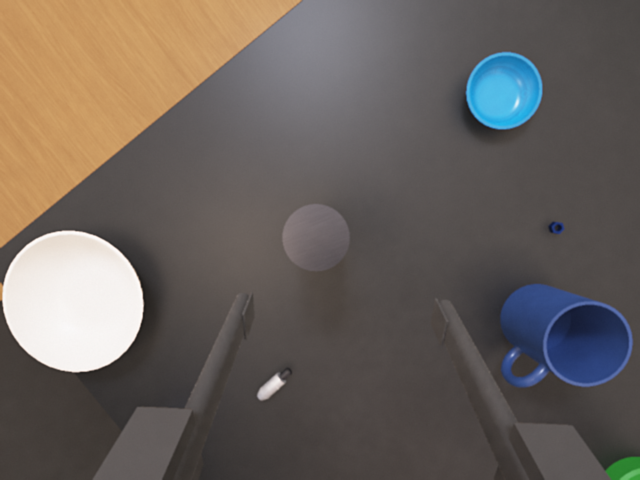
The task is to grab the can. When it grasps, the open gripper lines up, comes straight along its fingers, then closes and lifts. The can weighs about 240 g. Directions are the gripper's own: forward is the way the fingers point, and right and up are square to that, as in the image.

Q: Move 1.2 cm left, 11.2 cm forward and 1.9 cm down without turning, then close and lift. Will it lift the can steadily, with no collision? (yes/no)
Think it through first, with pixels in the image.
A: Open fingertips: (269, 247) and (380, 251)
Their height above the table: 10.5 cm
Way in: clear.
The fingers overlap it by 3.2 cm from their tips.
Width at the pads: 5.1 cm
Once gripped, the pads press on it about 10° from head-on.
Weight: about 240 g
Center of mass: (318, 233)
The pads can hold that.
Answer: yes

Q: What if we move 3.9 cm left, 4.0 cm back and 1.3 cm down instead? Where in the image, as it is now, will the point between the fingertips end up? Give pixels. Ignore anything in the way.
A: (257, 382)

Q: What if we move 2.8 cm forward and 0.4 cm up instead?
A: (341, 276)

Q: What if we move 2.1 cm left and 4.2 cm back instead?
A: (296, 363)

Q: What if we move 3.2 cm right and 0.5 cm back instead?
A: (403, 315)

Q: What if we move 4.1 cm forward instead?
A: (340, 270)

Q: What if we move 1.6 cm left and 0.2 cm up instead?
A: (312, 303)

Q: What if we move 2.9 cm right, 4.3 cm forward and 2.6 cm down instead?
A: (381, 303)

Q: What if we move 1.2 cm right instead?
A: (364, 308)
